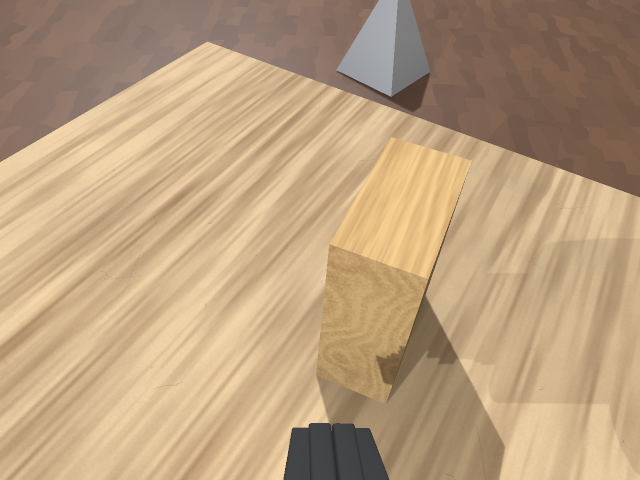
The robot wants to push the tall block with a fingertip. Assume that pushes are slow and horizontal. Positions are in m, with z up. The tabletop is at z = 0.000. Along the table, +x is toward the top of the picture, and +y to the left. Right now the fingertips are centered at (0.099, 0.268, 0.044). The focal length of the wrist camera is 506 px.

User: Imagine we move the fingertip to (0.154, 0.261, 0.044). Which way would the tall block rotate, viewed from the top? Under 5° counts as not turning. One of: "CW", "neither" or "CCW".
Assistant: CW
